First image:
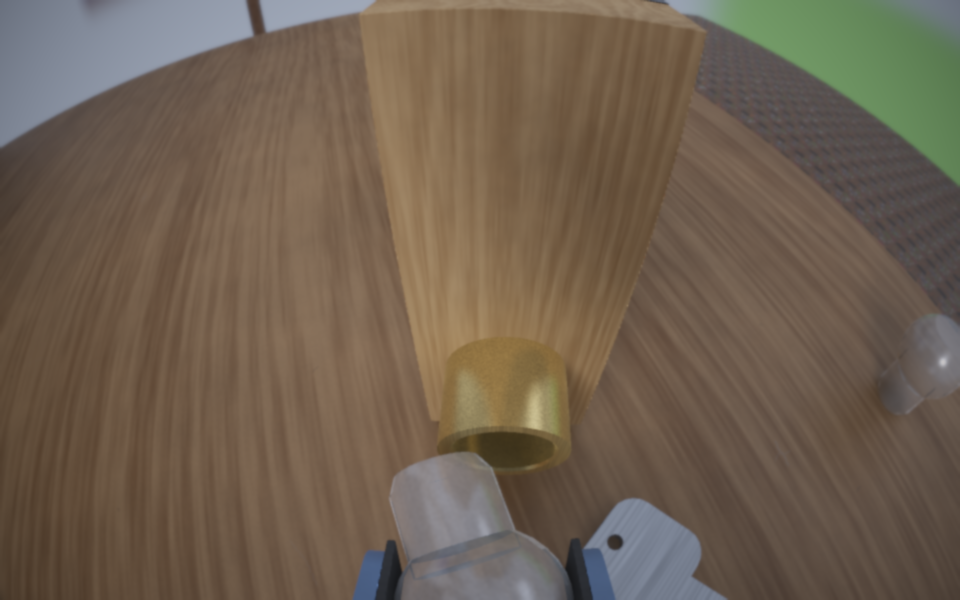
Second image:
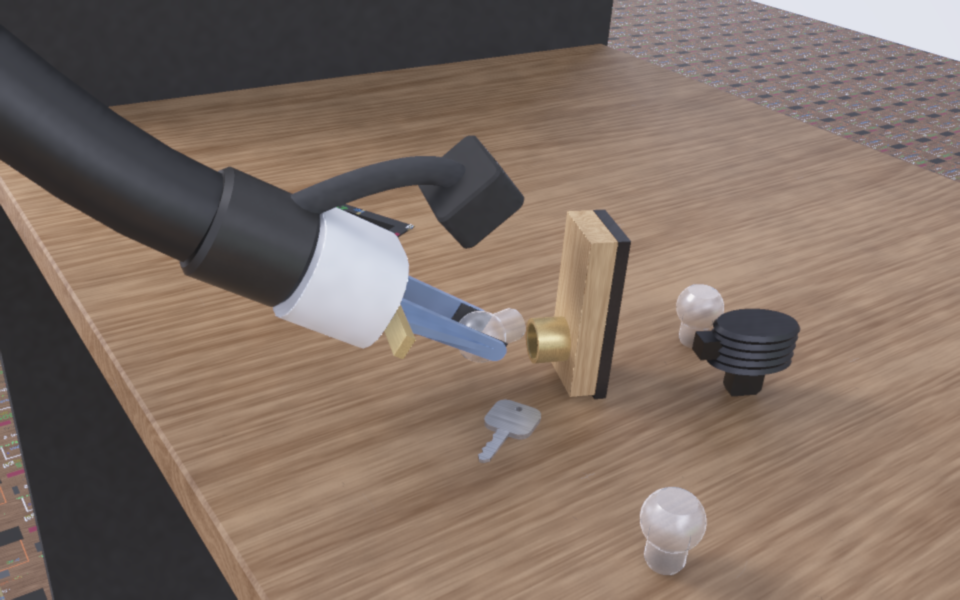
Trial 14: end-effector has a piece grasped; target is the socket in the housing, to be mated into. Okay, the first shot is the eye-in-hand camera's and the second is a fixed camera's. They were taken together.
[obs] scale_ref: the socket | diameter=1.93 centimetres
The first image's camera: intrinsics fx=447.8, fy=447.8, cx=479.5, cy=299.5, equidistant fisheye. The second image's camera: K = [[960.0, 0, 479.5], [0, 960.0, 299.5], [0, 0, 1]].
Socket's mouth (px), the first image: x=503, y=453
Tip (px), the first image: x=436, y=470
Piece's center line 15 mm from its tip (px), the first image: x=463, y=552
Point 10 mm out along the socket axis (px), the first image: x=502, y=504
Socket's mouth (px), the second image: x=532, y=340
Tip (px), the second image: x=517, y=322
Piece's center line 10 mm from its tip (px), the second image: x=502, y=328
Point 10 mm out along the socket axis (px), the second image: x=514, y=342
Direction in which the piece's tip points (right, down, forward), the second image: [0.82, -0.30, 0.49]
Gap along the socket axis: 6 mm
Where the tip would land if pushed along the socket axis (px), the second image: x=527, y=321
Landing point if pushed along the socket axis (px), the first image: x=439, y=440
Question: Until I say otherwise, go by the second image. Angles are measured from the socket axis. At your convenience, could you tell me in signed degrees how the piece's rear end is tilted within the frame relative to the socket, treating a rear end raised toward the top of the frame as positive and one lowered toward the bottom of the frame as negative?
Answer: -15°
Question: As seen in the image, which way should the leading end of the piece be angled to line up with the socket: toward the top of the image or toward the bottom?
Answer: bottom
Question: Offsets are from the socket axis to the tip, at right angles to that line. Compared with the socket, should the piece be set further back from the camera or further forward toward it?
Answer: Further forward
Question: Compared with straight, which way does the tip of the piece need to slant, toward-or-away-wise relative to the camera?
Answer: Toward the camera
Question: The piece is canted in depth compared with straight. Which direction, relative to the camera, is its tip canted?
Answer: Away from the camera
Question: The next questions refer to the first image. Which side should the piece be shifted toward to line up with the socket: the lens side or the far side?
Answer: the far side
